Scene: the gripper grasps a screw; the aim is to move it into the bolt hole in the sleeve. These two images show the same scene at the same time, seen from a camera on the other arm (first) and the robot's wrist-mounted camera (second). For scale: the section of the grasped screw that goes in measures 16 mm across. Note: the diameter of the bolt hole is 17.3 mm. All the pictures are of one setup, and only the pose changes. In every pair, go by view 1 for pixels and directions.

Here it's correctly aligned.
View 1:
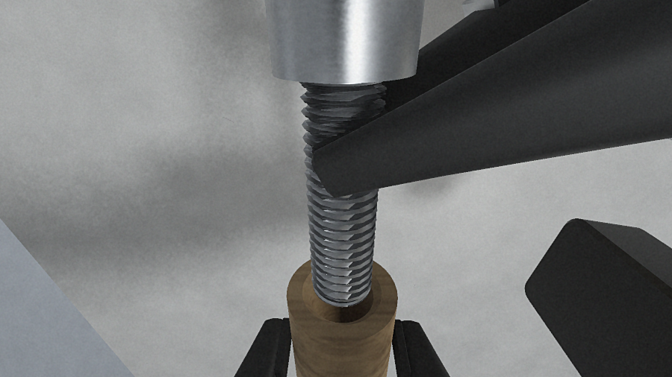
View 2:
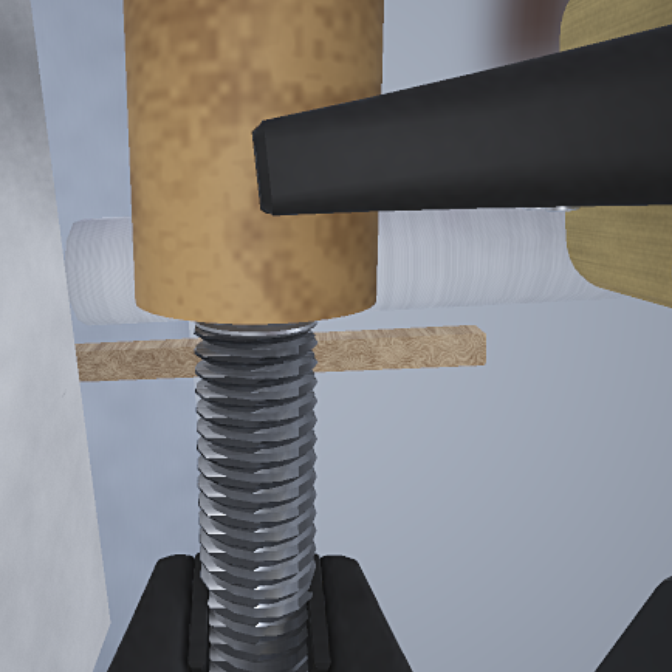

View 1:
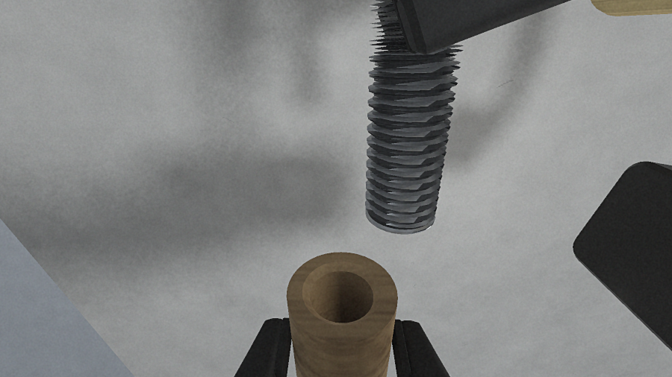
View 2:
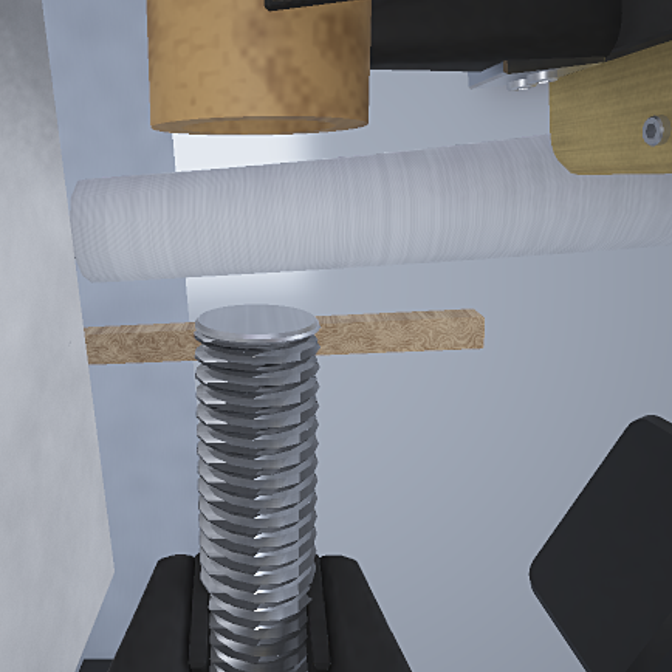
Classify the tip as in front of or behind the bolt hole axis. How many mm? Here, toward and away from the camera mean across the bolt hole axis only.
2.4 mm behind
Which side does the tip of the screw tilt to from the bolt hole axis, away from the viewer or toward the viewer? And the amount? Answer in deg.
0°

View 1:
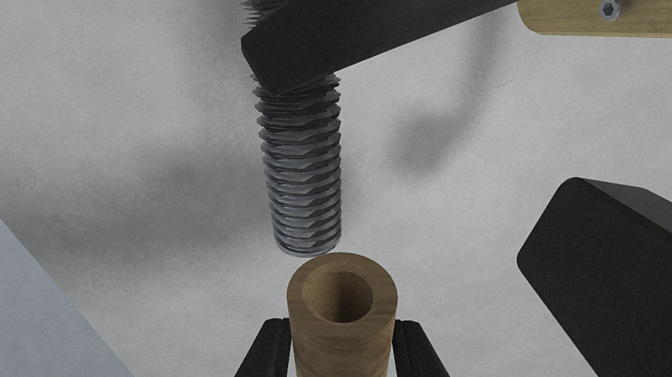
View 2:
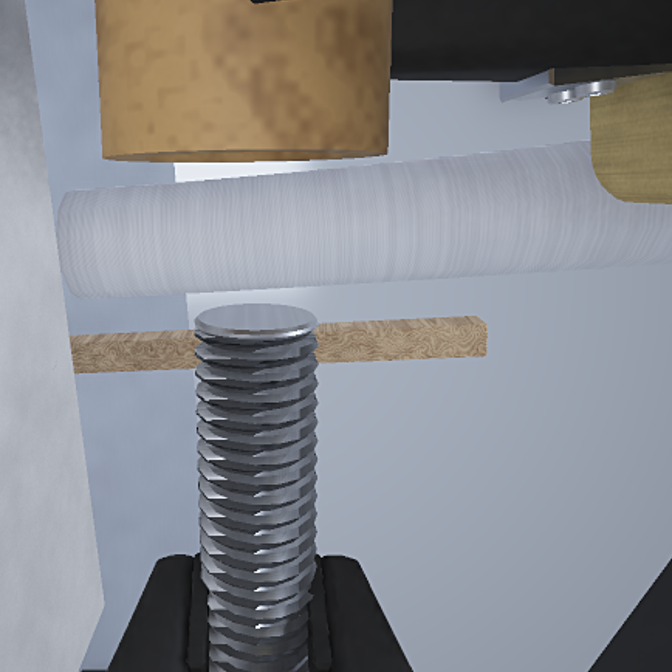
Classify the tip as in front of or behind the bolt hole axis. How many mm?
0.7 mm in front
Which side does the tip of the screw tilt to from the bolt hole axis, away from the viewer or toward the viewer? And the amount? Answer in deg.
0°

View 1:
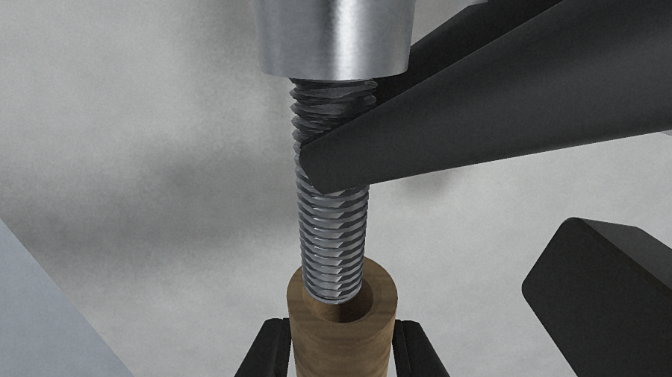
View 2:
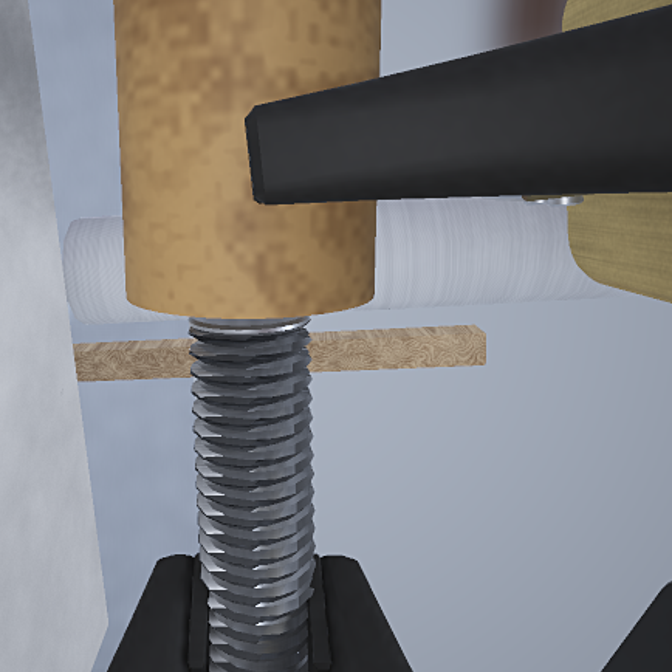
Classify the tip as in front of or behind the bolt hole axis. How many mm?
0.1 mm behind
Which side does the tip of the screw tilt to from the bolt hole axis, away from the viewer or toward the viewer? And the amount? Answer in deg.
1° away

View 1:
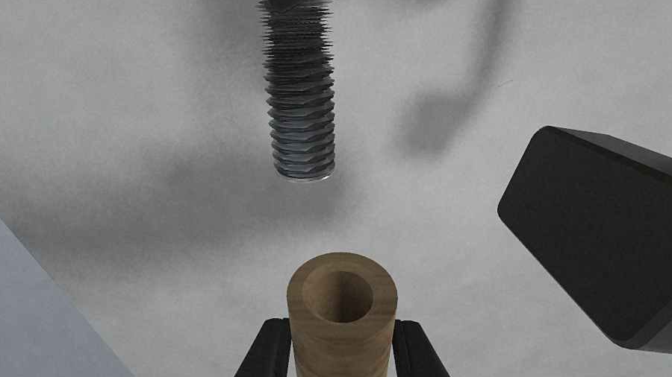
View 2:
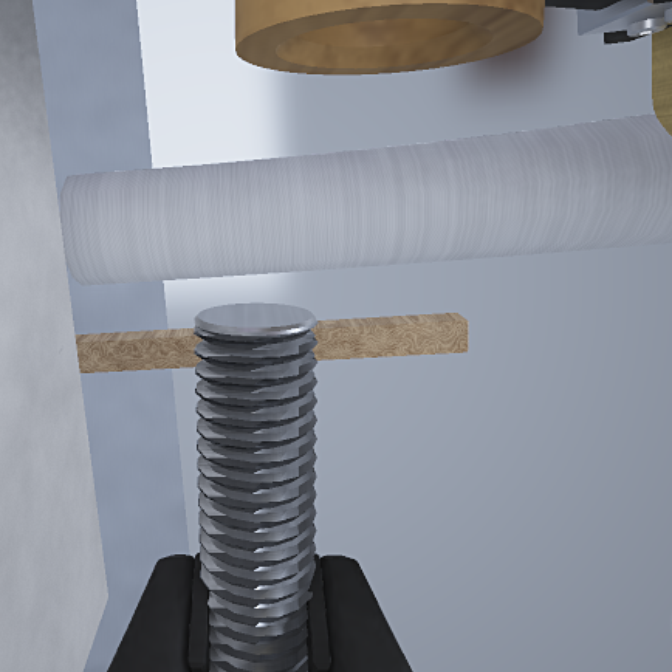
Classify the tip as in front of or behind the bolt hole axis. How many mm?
13.1 mm behind
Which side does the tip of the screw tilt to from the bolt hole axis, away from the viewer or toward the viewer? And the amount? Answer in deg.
0°

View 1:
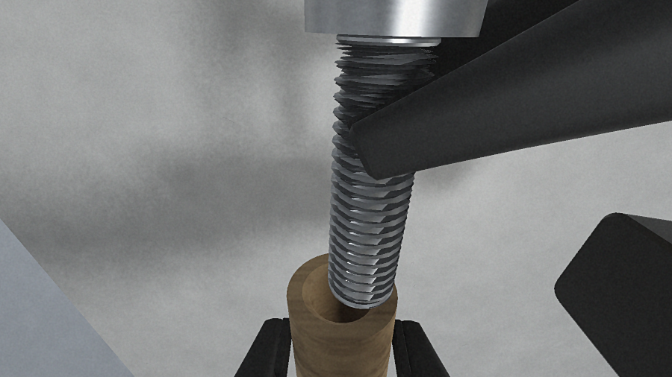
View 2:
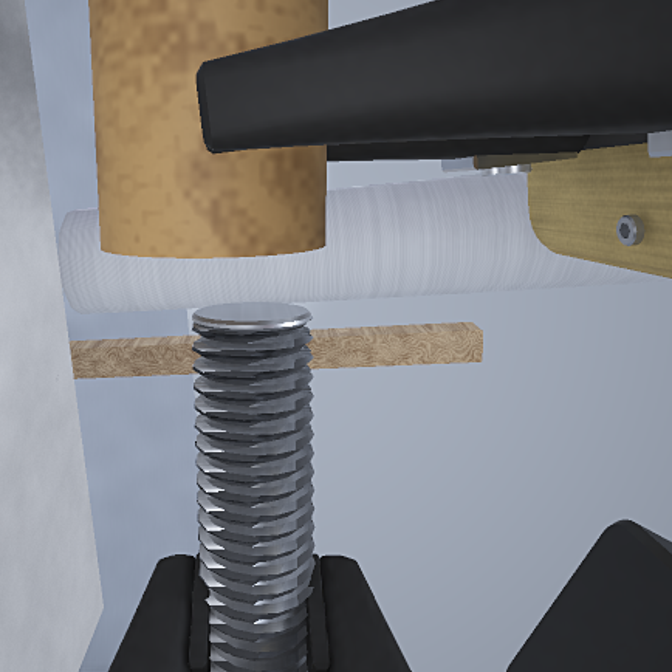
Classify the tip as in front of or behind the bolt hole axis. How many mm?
4.7 mm in front
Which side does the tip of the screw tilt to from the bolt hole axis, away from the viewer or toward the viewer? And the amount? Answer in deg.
0°
